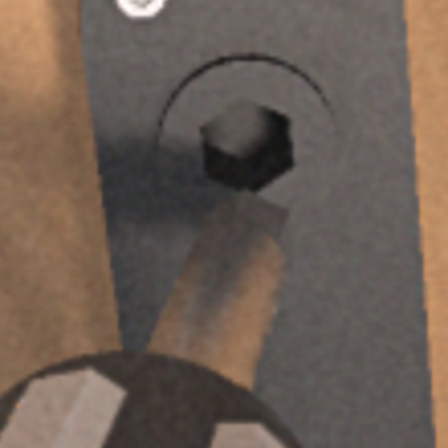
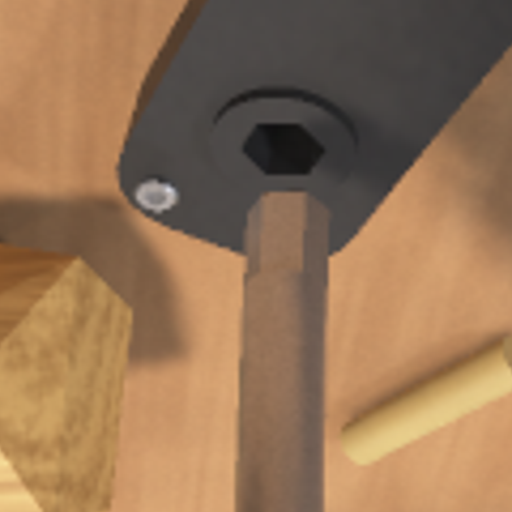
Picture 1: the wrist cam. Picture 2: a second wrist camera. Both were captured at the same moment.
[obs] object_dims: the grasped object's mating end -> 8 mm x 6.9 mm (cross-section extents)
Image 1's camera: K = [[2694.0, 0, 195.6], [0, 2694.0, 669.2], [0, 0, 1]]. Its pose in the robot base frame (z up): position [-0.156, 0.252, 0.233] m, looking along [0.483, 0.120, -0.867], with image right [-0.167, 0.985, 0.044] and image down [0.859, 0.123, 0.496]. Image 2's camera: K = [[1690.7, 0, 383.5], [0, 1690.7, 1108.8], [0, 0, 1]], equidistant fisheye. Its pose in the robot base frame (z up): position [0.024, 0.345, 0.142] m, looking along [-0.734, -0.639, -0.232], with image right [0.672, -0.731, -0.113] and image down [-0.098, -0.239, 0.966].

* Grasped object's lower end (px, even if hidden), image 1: (250, 234)
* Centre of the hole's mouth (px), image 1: (247, 147)
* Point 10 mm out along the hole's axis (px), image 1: (254, 187)
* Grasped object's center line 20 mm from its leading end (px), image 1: (220, 311)
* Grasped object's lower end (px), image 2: (288, 208)
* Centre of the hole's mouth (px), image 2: (282, 149)
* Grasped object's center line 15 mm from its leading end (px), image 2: (284, 335)
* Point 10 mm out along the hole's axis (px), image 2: (268, 217)
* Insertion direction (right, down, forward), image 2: [0.11, -0.97, 0.23]
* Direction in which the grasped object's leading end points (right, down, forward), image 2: [0.01, -1.00, 0.09]
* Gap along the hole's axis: 11 mm
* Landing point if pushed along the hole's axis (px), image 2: (304, 132)
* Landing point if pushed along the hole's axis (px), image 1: (241, 188)
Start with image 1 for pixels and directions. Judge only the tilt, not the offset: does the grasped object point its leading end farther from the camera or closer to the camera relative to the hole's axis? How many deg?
6° farther
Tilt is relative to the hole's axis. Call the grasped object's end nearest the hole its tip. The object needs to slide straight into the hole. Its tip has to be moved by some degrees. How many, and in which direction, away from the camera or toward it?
6 degrees, toward the camera.
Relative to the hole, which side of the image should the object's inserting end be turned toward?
Left
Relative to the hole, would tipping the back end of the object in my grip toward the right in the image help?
Yes
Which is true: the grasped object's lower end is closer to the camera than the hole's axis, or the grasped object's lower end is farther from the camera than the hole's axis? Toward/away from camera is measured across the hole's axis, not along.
Farther
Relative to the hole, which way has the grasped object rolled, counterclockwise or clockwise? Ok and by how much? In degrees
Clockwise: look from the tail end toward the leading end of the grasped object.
0°
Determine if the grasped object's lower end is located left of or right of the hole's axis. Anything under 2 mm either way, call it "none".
none
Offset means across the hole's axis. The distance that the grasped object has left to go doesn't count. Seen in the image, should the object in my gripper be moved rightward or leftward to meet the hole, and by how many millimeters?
Rightward, 1 mm
